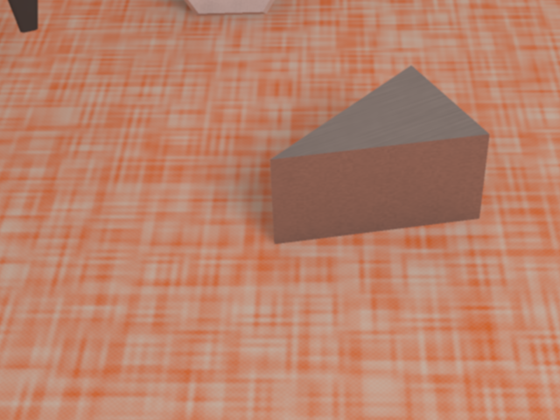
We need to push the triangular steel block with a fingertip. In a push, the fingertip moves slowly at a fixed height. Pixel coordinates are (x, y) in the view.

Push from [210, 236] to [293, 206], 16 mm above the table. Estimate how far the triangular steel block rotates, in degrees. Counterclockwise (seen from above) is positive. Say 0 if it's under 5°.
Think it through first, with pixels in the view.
In the view, it goes mostly right.
The center of mass is at [389, 161]. Projected to the push's height, it's at [389, 171].
The push's line passes through the center of mass.
Pushing right, through the center of mass, slides it with almost no turn.
Answer: 0
